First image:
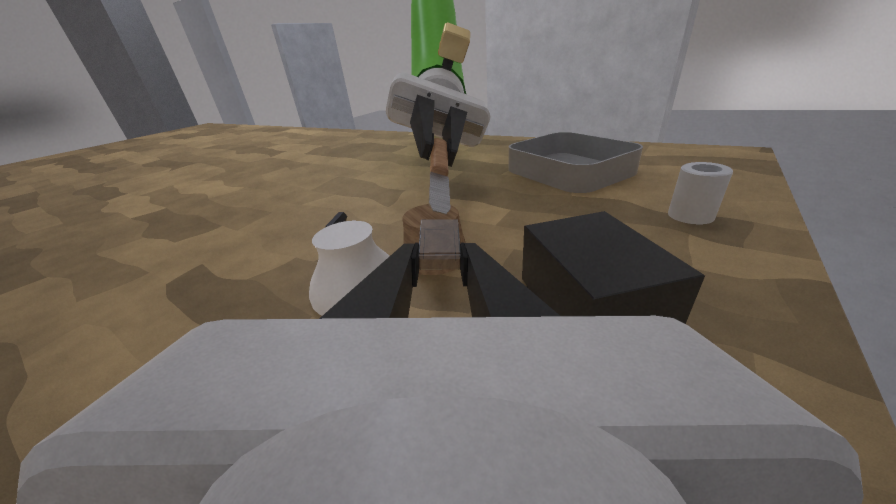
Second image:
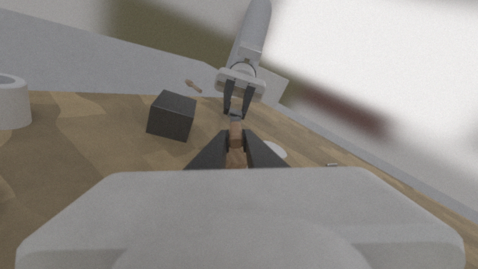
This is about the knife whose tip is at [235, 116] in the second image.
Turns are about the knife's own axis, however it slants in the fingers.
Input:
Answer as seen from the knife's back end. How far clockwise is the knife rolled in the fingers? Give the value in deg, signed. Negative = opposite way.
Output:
0
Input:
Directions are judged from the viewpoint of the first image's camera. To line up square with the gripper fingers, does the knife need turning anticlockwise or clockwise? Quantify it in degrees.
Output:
0°
